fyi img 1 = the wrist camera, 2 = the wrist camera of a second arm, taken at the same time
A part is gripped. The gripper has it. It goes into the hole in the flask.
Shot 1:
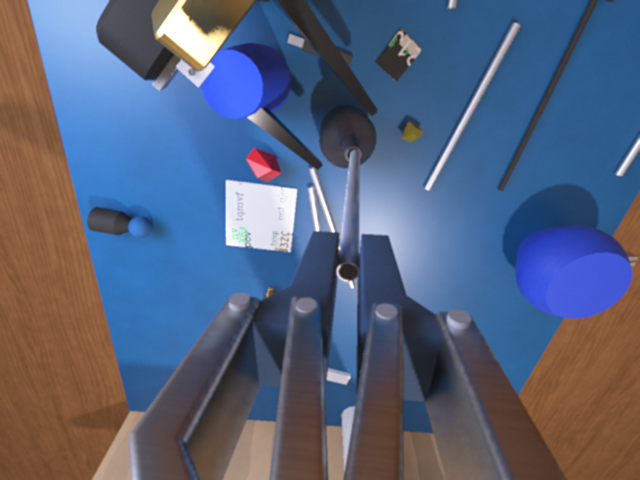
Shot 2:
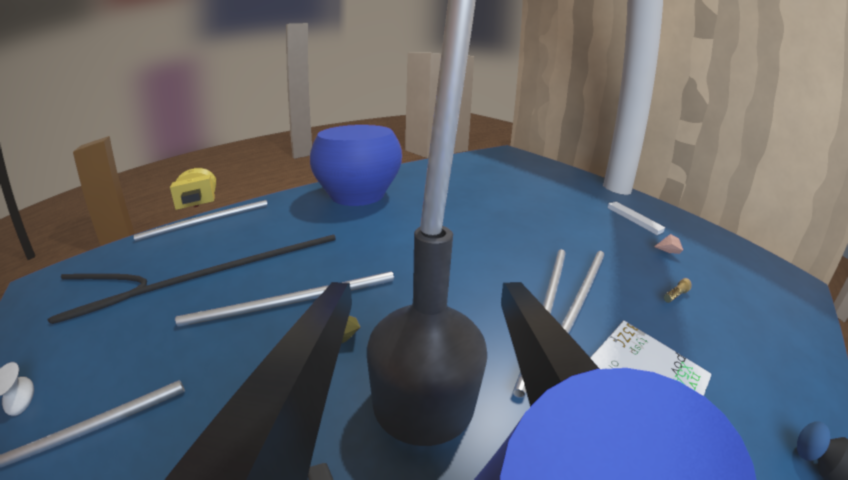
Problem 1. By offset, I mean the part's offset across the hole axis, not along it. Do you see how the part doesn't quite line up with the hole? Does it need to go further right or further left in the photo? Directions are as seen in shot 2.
It needs to go further right.
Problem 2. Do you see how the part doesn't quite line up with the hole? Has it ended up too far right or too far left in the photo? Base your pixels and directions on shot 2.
It's ended up too far left.
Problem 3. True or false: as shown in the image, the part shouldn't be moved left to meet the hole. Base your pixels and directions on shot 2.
True
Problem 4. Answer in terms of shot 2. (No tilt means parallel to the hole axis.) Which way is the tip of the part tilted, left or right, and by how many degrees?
Left, 4 degrees
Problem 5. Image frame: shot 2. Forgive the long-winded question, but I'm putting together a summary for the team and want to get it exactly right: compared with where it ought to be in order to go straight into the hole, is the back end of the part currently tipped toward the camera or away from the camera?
Toward
